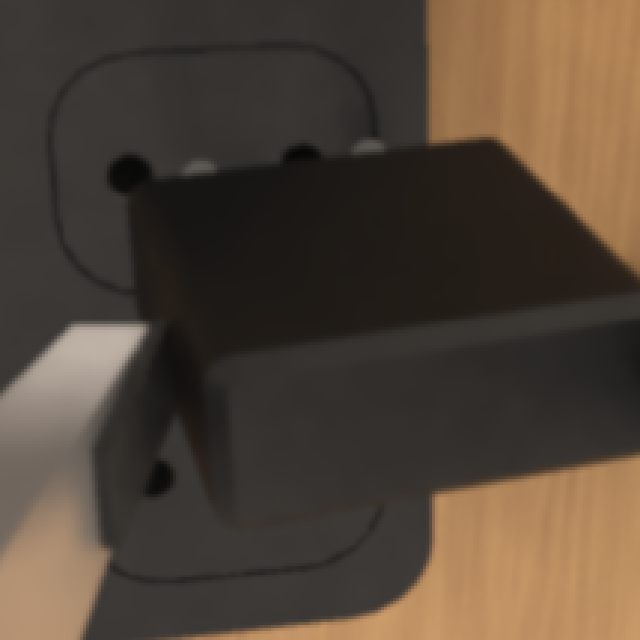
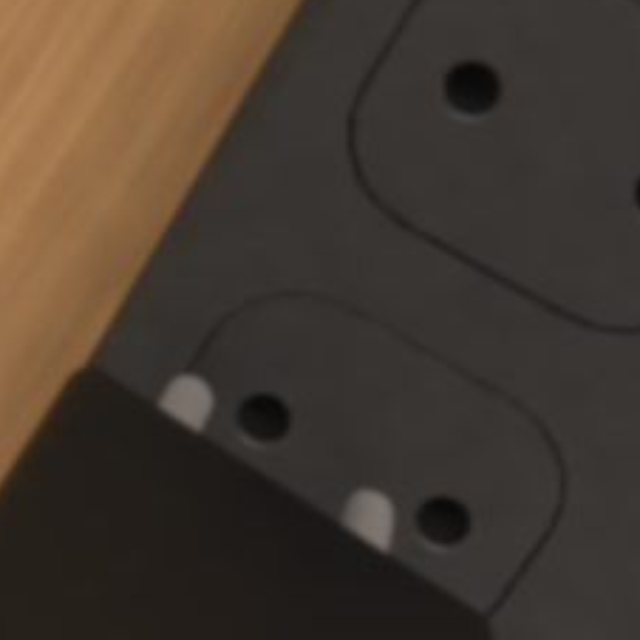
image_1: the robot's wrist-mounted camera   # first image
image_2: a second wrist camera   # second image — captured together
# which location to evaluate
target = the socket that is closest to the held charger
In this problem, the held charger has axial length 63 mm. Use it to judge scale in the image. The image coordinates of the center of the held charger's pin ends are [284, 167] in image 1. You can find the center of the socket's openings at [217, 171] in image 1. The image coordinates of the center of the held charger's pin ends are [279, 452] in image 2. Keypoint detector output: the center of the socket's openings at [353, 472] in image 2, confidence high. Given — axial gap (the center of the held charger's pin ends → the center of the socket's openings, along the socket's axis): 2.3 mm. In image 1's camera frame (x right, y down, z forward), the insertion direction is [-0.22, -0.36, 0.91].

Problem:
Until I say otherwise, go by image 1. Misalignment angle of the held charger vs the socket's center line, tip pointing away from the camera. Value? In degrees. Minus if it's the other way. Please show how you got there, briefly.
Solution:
Tip at [284, 167]
50 mm back along its center line: [410, 353]
If it were straight, that would be at [338, 362]
The difference has a component of 10.4 px further from the camera
At about 10.27 px/mm, that's 10.4 / 10.27 = 1.0 mm
Its rear end leans asin(1.0 / 50) = 1° that way, so its tip points nearer to the camera
Answer: -1

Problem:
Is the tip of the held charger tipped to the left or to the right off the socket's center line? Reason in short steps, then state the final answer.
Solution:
Tip at [284, 167]
50 mm back along its center line: [410, 353]
If it were straight, that would be at [338, 362]
The difference has a component of 72.1 px to the right
At about 11.53 px/mm, that's 72.1 / 11.53 = 6.3 mm
Its rear end leans asin(6.3 / 50) = 7° that way, so its tip points to the left
Answer: Left
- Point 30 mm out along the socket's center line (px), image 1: [236, 276]
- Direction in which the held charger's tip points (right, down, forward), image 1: [-0.34, -0.34, 0.87]
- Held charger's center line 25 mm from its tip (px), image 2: [229, 597]
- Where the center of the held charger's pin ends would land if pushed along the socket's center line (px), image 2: [280, 439]
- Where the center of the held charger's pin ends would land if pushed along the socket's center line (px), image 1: [282, 160]

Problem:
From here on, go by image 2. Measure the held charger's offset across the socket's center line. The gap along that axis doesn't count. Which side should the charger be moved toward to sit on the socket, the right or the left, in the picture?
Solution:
right
